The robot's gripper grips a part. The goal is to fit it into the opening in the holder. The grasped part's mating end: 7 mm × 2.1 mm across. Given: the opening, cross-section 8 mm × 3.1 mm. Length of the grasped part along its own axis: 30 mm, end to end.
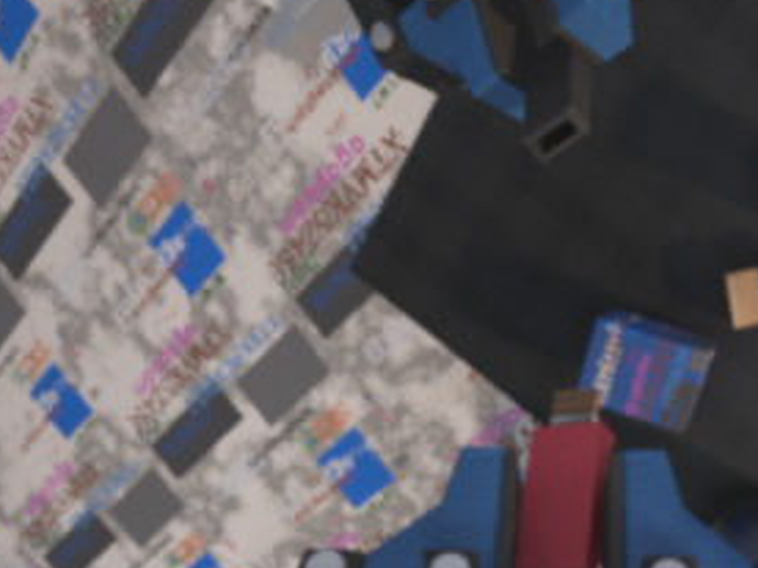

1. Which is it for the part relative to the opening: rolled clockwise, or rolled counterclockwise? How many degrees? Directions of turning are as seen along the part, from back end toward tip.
Clockwise, 14 degrees

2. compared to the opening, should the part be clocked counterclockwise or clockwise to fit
counterclockwise

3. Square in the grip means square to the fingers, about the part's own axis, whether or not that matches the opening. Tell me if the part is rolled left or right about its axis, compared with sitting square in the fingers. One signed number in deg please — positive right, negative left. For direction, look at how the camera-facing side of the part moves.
-25
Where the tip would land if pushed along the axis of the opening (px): x=582, y=173
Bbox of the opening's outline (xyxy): [532, 118, 578, 155]
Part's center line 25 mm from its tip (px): x=558, y=542

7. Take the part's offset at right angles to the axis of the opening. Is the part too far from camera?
Yes

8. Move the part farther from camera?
No
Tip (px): x=577, y=392

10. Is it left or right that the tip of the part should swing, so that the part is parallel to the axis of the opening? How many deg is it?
Left, 5 degrees
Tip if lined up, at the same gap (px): x=545, y=363
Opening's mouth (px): x=555, y=137
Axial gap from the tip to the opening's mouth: 50 mm
